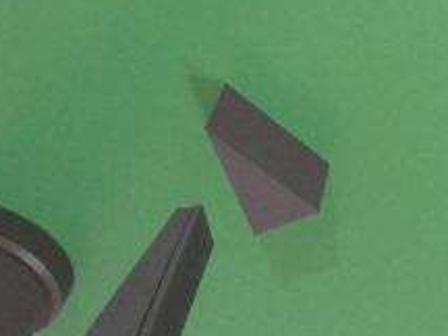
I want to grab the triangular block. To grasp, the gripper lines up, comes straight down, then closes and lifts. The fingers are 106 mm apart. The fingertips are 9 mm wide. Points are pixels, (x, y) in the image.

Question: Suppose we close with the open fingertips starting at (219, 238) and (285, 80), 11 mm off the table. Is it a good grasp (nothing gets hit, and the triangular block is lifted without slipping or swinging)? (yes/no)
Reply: yes
